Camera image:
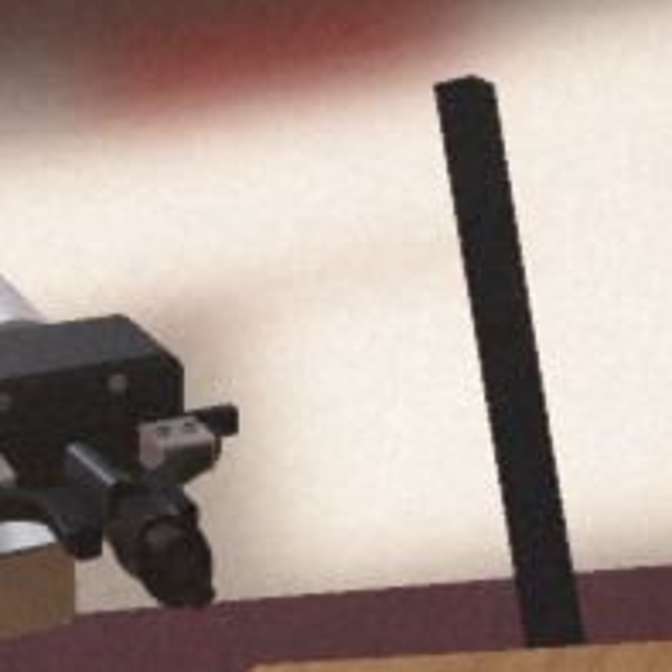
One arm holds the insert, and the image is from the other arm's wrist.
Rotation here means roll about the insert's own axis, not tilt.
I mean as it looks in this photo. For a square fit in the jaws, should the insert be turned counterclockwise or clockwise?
Clockwise
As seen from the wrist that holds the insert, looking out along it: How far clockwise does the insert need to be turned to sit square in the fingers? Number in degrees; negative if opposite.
-27.4
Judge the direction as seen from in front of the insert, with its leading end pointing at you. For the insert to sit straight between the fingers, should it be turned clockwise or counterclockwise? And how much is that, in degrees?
27.4 degrees clockwise
